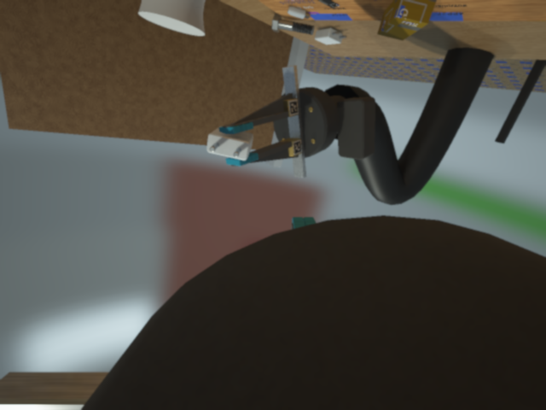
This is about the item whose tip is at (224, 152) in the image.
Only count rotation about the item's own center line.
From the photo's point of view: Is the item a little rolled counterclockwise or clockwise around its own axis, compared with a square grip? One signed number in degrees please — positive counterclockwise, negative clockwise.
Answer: -20
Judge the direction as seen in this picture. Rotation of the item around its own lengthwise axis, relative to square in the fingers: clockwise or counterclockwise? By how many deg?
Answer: clockwise, 20 deg
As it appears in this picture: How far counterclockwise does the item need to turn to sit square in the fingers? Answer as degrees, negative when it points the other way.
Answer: 20
